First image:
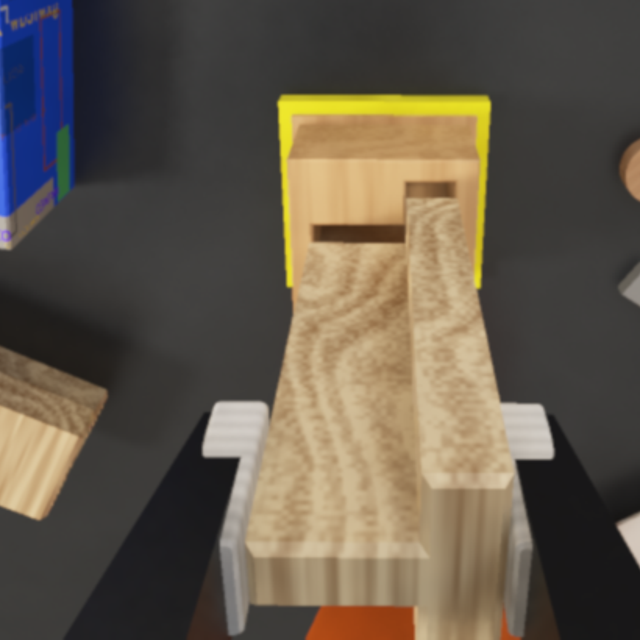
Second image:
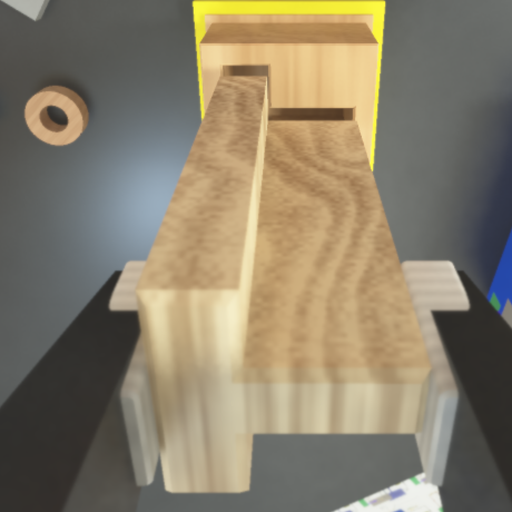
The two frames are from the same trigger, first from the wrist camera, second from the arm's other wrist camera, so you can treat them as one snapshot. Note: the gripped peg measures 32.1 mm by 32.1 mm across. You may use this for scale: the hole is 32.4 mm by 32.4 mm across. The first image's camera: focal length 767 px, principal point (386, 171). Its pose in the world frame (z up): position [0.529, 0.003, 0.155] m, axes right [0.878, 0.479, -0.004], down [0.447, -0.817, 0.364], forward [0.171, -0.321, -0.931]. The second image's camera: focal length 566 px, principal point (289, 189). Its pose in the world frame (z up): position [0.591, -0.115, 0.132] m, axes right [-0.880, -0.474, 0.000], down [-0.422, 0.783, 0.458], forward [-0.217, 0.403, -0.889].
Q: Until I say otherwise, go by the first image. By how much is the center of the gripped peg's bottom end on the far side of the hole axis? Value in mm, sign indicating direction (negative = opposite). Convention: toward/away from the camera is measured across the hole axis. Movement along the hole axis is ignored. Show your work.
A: The first image: tip at (382, 261), hole at (383, 247)
The second image: tip at (289, 139), hole at (289, 128)
Let g be the gap along the axis, d the offset away from the first image's camera, and s the offset to the right in the first image
s ≈ -0.1 mm
In the first image it looks 3.3 mm out along the axis: 0.45 g + 0.89 d = 3.3
In the second image it looks 2.6 mm out along the axis: 0.36 g - 0.93 d - 0.01 s = 2.6
Solving: g = 7.3 mm, d = 0.0 mm
Final answer: 0.0

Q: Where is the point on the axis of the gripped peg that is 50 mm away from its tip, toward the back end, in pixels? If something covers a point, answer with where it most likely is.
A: (379, 408)

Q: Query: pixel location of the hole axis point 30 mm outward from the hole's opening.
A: (381, 317)

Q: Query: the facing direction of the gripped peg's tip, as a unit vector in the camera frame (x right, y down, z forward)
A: [0.00, -0.37, 0.93]

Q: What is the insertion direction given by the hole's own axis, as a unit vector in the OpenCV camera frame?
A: [0.00, -0.36, 0.93]

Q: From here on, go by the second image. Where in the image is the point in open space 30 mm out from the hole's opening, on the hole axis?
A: (289, 180)

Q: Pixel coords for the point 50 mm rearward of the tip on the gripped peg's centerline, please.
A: (289, 252)

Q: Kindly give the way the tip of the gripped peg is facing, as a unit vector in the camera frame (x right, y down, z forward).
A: [0.00, -0.46, 0.89]

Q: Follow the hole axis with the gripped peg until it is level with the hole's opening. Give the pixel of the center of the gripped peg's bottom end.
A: (289, 128)

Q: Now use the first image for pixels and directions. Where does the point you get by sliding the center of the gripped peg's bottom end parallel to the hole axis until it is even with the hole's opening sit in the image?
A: (382, 247)
